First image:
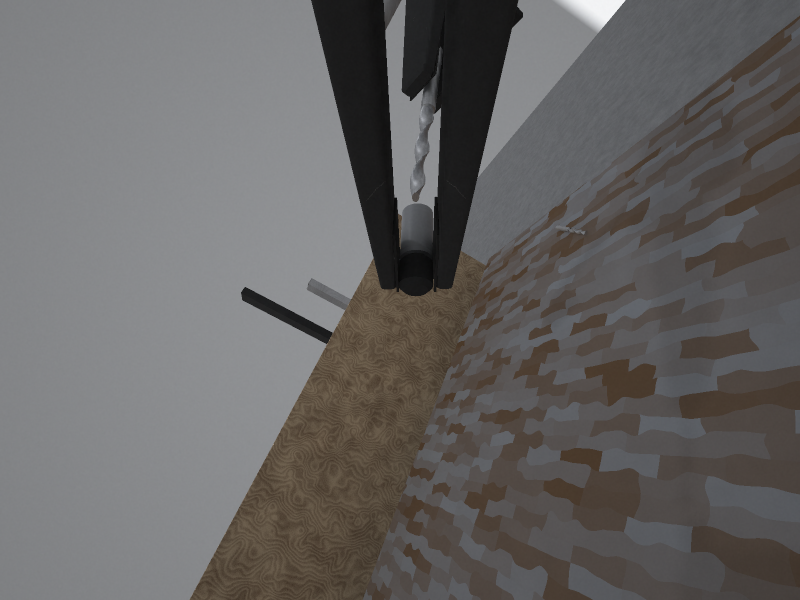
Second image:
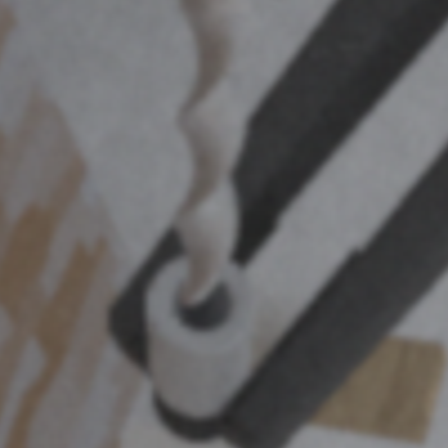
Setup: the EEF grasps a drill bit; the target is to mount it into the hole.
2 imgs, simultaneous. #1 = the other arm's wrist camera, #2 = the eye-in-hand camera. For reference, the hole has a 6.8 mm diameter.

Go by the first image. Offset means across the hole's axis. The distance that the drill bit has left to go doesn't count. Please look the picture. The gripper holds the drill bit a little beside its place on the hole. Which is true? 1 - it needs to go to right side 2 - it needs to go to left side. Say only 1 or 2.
1

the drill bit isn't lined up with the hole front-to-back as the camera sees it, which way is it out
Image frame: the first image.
back, away from the camera

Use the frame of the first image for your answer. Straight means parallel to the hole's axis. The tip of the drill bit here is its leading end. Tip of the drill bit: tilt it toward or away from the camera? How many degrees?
Toward, 9°

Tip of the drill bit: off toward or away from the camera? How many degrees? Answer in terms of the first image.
Away, 9°

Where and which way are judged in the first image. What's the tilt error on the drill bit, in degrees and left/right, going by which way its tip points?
5° left
